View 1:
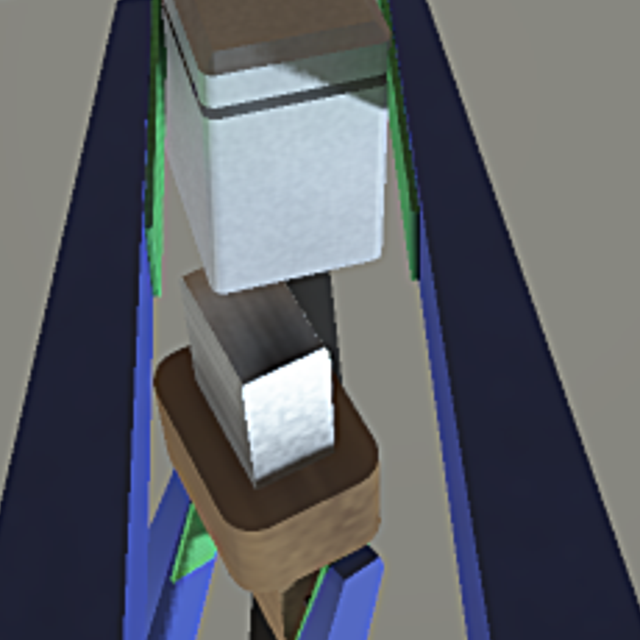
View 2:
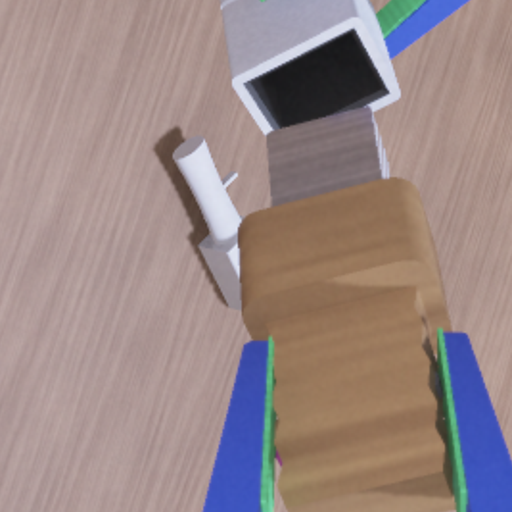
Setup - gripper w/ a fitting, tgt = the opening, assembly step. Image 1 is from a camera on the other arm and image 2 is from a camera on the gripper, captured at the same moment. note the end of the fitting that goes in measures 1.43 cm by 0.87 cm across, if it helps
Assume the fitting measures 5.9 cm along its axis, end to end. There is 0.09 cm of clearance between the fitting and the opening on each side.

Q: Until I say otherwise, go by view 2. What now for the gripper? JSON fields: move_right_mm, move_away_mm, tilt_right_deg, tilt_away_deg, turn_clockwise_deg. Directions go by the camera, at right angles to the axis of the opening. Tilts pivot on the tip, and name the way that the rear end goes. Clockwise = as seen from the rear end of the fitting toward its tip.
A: {"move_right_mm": 0.4, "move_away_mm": 1.7, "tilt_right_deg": 4, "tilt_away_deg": -5, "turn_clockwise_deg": -10}
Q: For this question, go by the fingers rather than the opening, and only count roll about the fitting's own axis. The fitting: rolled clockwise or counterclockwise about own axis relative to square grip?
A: counterclockwise
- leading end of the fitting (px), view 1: (251, 311)
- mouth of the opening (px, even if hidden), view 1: (267, 190)
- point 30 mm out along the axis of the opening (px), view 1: (272, 396)
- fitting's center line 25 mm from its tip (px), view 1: (267, 443)
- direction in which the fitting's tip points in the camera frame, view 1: [-0.02, -0.64, -0.77]
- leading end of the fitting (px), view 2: (327, 142)
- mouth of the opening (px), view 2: (317, 88)
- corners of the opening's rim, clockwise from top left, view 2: (250, 85), (351, 34), (383, 92), (286, 140)
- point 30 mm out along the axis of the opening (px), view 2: (347, 215)
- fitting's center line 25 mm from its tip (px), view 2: (343, 276)
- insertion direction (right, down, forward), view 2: [-0.20, -0.71, 0.68]
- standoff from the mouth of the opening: 16.0 mm
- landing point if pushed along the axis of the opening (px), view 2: (312, 79)
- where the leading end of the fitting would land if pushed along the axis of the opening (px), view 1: (248, 195)
